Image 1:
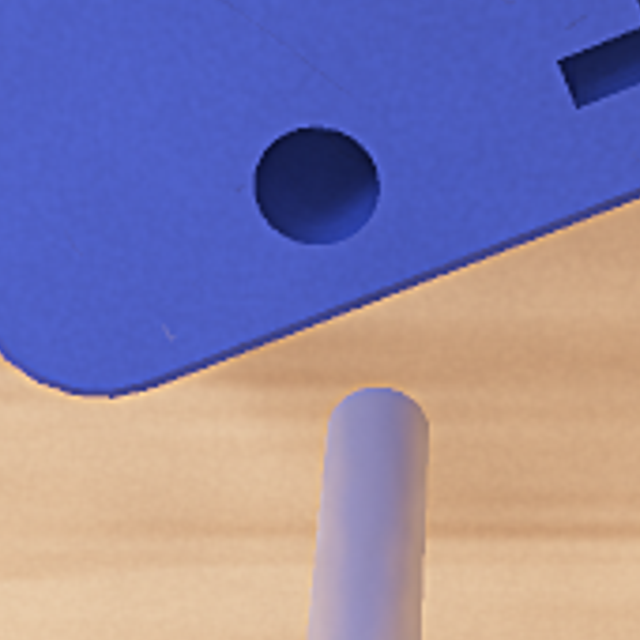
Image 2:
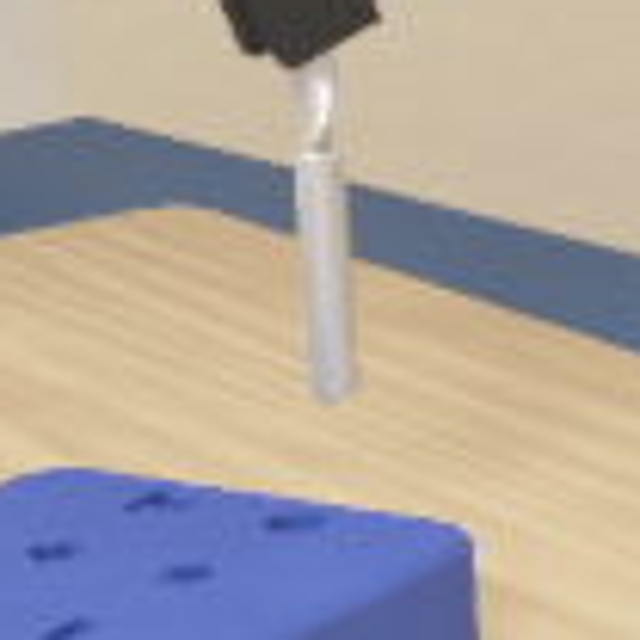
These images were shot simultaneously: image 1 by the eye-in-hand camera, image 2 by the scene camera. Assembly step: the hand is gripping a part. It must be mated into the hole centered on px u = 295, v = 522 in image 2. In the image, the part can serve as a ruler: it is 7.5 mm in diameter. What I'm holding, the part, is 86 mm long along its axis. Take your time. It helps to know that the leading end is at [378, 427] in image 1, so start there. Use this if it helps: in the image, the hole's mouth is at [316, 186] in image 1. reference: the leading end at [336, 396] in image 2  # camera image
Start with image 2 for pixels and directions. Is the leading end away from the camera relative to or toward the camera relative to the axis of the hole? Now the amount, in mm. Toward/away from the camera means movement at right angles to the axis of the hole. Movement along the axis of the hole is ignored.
away, 10.0 mm
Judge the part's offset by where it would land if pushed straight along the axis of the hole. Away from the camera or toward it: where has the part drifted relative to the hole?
Away from it
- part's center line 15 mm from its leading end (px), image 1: [371, 533]
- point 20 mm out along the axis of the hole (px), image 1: [302, 307]
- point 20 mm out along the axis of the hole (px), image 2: [285, 396]
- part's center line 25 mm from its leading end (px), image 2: [324, 238]
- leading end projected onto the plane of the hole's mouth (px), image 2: [343, 498]
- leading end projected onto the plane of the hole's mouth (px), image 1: [385, 324]
